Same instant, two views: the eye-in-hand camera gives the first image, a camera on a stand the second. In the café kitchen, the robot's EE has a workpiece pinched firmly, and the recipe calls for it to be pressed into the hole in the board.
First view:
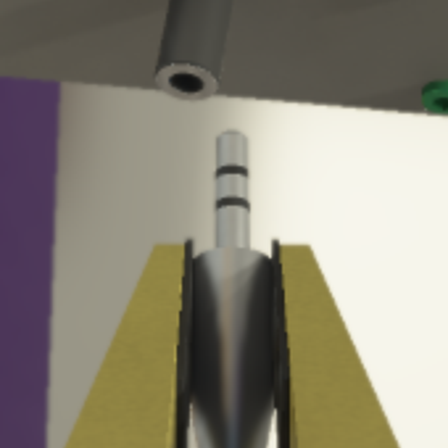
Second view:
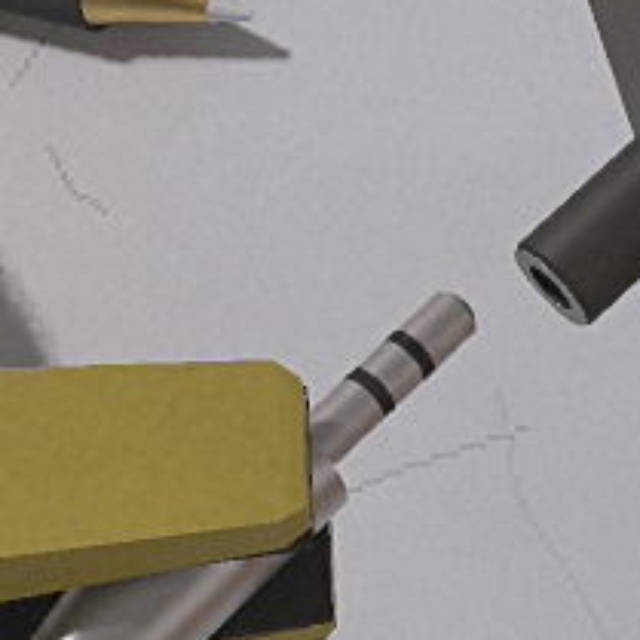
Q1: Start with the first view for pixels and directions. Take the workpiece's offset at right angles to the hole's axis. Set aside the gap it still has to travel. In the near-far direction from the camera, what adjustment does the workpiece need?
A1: Move it farther from the camera.
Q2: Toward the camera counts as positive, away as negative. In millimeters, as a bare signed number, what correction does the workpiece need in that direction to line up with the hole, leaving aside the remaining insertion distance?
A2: -0.8
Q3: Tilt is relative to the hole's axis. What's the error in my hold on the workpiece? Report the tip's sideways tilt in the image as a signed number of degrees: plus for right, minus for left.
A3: -7.9°
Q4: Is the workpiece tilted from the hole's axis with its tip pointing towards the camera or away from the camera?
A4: towards
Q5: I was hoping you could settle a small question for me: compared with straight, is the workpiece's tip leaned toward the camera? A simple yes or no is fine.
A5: Yes
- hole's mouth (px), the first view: [186, 82]
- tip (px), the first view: [232, 135]
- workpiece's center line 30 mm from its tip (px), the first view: [232, 426]
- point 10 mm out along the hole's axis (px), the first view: [172, 162]
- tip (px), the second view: [461, 307]
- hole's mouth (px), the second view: [550, 287]
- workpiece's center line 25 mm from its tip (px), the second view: [166, 585]
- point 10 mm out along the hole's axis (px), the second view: [436, 393]
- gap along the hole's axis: 6.1 mm
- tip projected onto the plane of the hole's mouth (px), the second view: [532, 242]
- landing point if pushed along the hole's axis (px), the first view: [239, 87]
